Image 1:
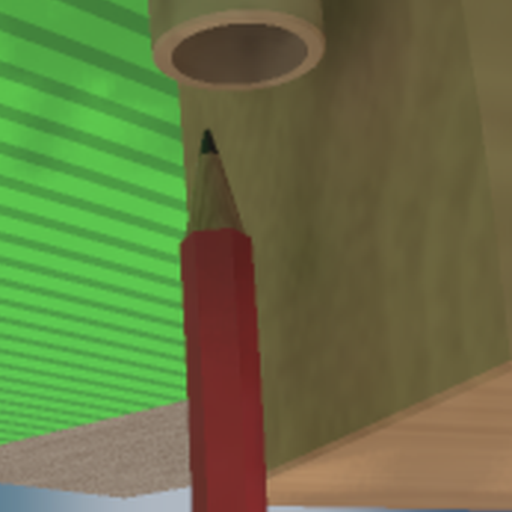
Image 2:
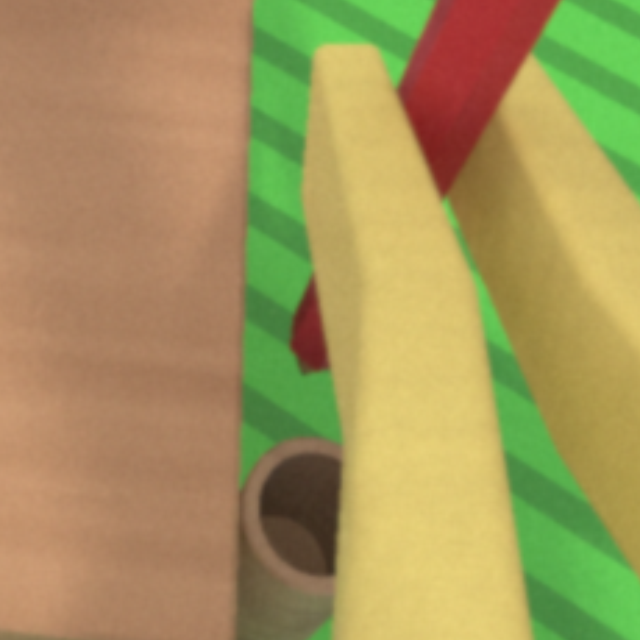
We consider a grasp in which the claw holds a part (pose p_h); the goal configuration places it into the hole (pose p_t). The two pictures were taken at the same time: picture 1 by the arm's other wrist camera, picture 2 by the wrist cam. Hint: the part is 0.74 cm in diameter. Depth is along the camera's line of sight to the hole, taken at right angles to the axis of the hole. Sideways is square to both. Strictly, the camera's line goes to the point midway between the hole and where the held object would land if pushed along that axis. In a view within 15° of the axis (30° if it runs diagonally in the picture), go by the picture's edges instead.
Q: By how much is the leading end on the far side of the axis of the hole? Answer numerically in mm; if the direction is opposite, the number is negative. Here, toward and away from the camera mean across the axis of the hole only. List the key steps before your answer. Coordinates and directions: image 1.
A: Image 1: leading end at (207, 130), hole at (239, 55)
Image 2: leading end at (303, 372), hole at (317, 513)
Let g be the gap along the axis, d the offset away from image 1's camera, and s the offset to the right in image 1
s ≈ -3.9 mm
In image 1 it looks 7.5 mm out along the axis: 0.89 g + 0.45 d + 0.01 s = 7.5
In image 2 it looks -10.0 mm across the axis (right is positive): -0.84 d - 0.55 s = -10.0
Solving: g = 1.2 mm, d = 14.5 mm
Answer: 14.5
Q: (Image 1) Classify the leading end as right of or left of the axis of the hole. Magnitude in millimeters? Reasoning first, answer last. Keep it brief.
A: Leading end at (207, 130), hole at (239, 55)
Gap along the axis ≈ 1.2 mm
Pushed straight in, it lands at (206, 120)
Its miss has a component of 39.2 px left
Scale that way ≈ 10.13 px/mm
Offset = 39.2 / 10.13 = 3.9 mm
Answer: left, 3.9 mm
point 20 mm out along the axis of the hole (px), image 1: (257, 257)
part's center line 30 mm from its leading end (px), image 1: (225, 416)
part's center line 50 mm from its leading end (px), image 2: (390, 202)
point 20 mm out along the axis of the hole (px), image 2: (349, 468)
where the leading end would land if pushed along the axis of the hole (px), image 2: (301, 375)
